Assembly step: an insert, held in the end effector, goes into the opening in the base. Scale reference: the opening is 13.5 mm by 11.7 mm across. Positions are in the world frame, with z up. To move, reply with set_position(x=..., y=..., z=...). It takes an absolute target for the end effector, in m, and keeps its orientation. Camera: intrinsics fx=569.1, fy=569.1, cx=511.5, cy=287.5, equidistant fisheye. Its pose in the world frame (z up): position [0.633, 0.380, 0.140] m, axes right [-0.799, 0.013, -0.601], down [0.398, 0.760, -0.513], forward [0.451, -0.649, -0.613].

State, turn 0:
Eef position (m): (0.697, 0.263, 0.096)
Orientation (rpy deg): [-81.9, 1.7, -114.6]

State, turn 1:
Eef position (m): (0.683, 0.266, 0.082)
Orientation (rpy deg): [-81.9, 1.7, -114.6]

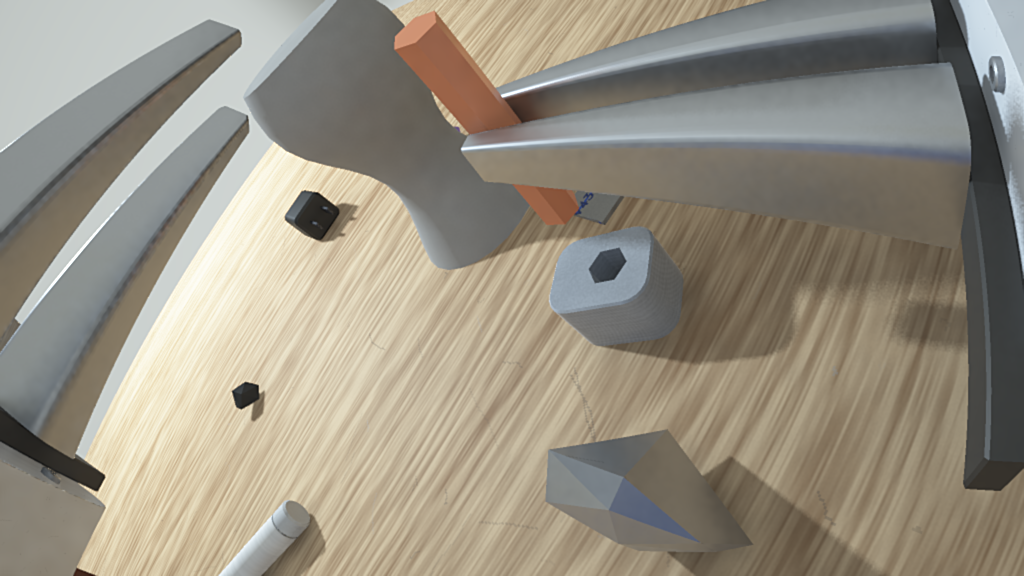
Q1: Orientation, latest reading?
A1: [-81.9, 1.7, -114.6]

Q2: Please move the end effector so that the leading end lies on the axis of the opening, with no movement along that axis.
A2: set_position(x=0.683, y=0.268, z=0.082)
